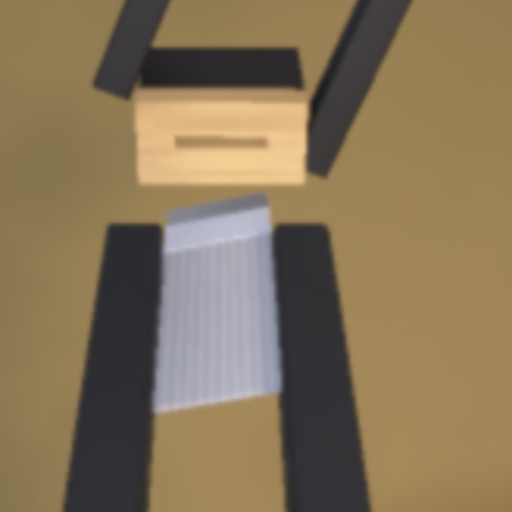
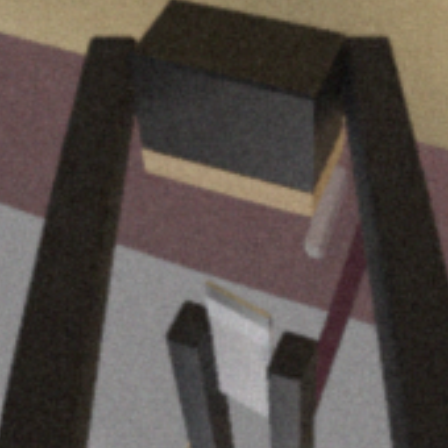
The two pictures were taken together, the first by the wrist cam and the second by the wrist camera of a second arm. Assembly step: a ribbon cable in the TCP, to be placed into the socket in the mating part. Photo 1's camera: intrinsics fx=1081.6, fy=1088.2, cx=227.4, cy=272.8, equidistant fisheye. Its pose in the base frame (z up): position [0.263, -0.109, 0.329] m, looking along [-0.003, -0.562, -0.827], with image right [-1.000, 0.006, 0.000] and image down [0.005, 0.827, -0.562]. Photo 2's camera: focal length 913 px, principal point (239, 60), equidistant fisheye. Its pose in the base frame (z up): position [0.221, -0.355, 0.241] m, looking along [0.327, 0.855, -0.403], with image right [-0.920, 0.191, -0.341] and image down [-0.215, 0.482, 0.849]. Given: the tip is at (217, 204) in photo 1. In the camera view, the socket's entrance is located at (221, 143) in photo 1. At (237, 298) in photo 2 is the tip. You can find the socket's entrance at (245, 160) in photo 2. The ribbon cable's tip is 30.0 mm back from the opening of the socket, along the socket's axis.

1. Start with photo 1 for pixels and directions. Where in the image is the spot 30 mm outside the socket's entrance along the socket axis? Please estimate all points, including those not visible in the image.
(221, 243)

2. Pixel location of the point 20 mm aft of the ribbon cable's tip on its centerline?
(217, 289)

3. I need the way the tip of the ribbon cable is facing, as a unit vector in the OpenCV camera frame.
[-0.01, -0.56, 0.83]

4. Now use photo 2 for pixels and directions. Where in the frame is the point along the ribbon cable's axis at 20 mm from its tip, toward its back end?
(243, 356)

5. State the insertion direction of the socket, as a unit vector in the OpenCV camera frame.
[-0.05, -0.76, -0.65]

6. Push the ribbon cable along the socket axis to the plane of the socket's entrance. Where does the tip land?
(226, 187)

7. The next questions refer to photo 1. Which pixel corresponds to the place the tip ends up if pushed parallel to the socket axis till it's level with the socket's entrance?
(218, 109)

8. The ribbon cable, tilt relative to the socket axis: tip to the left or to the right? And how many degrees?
0 degrees

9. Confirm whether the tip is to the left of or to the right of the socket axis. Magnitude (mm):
0.5 mm left

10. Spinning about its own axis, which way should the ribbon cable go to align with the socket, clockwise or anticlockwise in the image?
It should go clockwise.

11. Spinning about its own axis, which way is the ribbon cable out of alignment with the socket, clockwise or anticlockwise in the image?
It's out anticlockwise.

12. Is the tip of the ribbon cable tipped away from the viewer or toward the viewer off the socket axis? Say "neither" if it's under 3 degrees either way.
neither

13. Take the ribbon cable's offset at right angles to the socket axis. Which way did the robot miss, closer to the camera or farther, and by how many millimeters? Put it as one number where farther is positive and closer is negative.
-6.2 mm

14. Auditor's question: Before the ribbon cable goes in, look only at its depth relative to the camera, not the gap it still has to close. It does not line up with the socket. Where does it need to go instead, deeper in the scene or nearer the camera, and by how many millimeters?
Deeper in the scene, 6.2 mm

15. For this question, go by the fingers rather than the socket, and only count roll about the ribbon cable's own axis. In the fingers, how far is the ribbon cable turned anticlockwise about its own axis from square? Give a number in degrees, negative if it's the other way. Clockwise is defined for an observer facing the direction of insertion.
+13

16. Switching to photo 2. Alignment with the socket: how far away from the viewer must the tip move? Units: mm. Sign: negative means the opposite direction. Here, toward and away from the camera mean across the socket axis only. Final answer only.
+5.3
